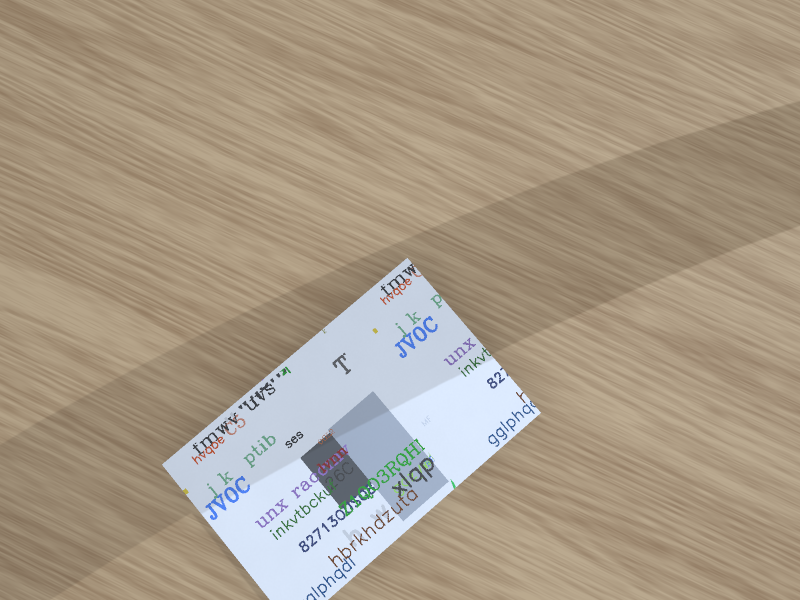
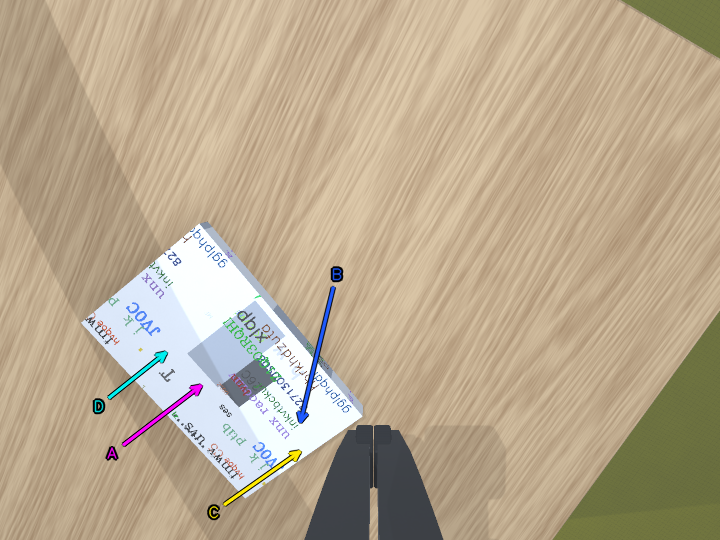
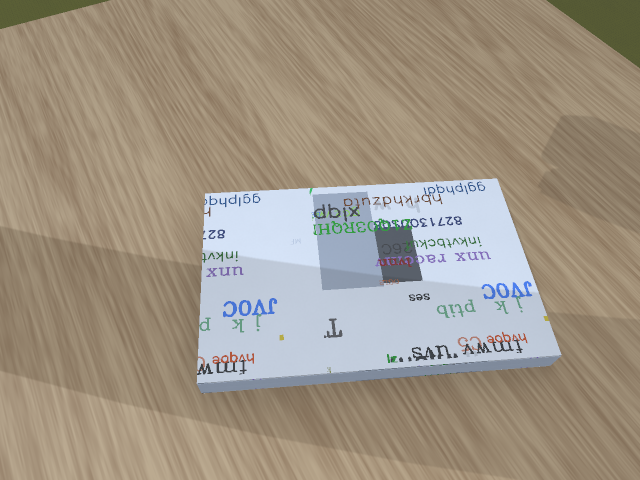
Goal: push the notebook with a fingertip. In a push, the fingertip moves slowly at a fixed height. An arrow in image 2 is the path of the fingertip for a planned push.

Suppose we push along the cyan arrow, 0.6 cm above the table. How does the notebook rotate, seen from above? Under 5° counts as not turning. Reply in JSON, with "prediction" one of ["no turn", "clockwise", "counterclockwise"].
{"prediction": "clockwise"}
